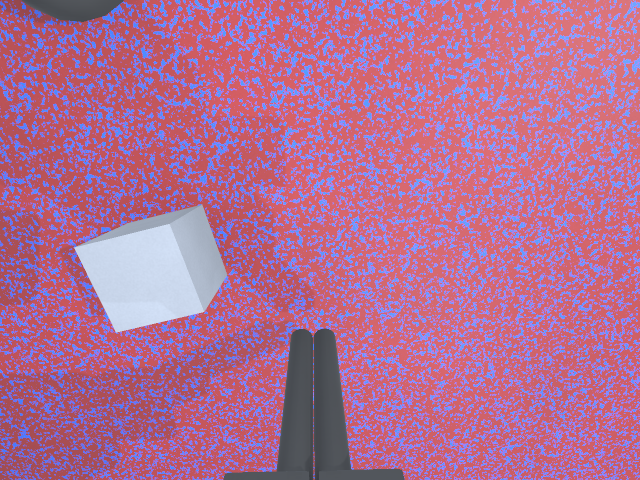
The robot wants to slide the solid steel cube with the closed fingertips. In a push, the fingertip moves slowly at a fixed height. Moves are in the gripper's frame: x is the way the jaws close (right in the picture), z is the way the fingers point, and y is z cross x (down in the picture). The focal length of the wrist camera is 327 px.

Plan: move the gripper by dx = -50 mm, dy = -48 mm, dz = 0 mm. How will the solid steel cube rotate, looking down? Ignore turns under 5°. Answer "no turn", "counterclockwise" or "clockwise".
counterclockwise

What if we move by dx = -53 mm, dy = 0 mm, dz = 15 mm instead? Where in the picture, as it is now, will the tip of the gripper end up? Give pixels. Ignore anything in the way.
[194, 323]
